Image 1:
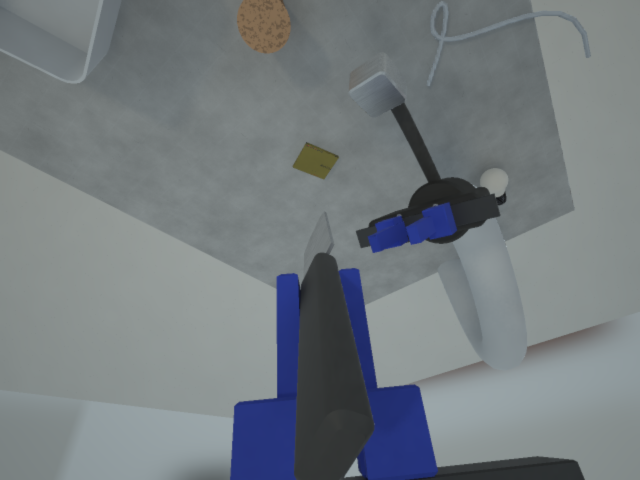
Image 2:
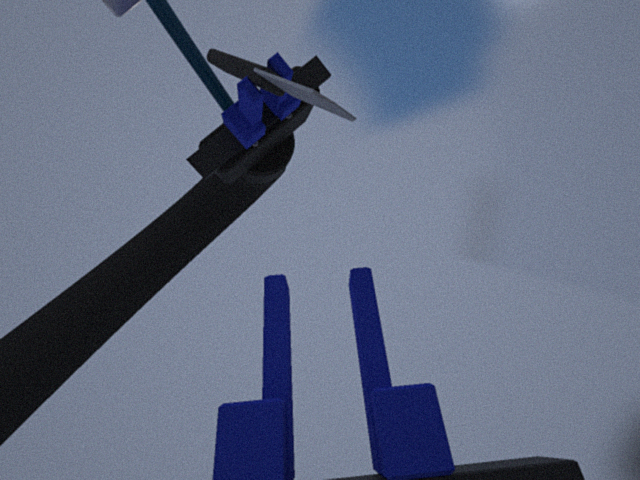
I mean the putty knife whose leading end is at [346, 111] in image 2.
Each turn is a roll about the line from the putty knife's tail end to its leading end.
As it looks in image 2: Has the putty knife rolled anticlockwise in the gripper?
yes
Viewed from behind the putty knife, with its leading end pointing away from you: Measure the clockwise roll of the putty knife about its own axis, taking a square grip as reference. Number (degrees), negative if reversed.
28.9
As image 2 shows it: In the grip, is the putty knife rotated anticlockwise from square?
yes
